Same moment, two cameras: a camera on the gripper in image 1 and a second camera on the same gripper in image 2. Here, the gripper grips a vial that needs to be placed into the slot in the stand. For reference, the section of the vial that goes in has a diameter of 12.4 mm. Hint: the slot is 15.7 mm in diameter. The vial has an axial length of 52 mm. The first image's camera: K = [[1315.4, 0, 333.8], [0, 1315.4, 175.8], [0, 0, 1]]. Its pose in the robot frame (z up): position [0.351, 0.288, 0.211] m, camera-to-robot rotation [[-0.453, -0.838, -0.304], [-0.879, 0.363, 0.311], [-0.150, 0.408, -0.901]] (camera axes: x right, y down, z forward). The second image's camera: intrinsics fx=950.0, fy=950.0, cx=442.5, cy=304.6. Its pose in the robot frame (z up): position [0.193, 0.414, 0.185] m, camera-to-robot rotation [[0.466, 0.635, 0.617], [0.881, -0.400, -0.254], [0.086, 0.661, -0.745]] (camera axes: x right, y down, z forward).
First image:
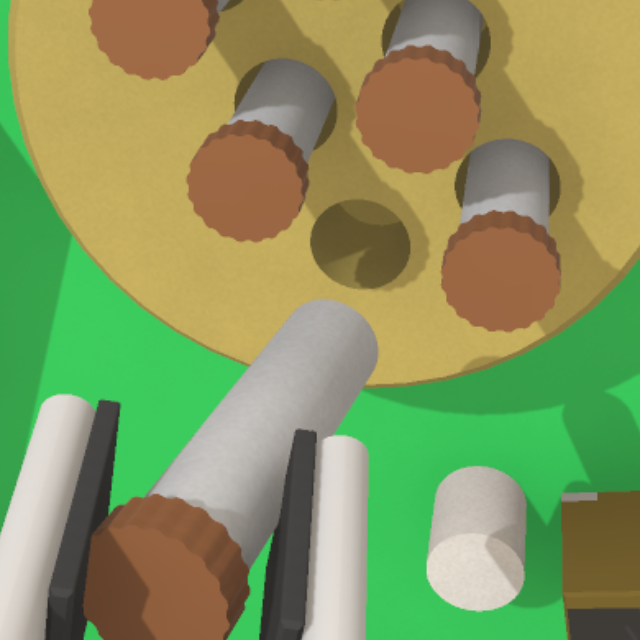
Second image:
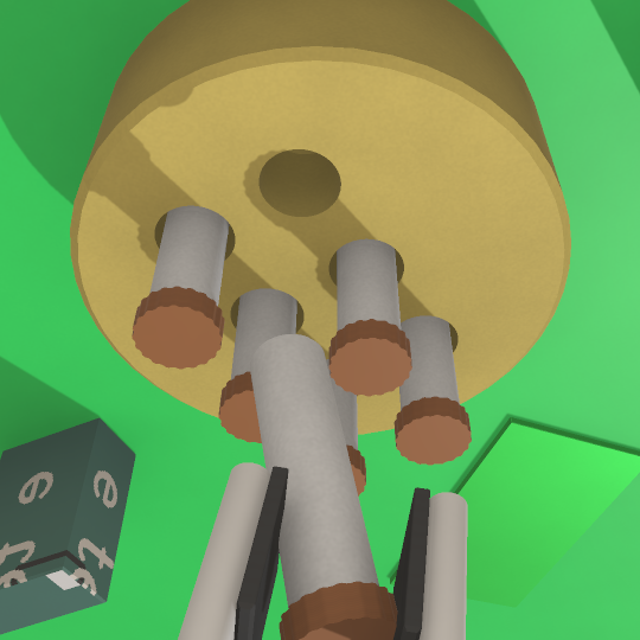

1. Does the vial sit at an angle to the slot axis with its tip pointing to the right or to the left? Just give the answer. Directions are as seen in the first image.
right
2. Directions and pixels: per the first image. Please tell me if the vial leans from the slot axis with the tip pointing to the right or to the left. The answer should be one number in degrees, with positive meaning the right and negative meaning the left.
10
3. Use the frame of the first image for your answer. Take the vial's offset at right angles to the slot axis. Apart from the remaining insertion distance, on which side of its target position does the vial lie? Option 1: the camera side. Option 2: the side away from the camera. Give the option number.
1
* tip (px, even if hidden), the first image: [333, 341]
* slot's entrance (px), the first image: [360, 245]
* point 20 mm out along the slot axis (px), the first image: [341, 309]
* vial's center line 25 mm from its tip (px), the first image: [260, 444]
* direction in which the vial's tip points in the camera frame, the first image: [0.32, -0.34, 0.89]
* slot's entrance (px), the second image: [300, 184]
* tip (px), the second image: [286, 357]
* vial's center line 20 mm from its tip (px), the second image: [305, 452]
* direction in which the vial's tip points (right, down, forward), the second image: [-0.26, -0.68, 0.68]
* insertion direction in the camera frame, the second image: [-0.09, -0.66, 0.75]
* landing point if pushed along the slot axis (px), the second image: [294, 214]
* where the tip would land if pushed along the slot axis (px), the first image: [373, 204]
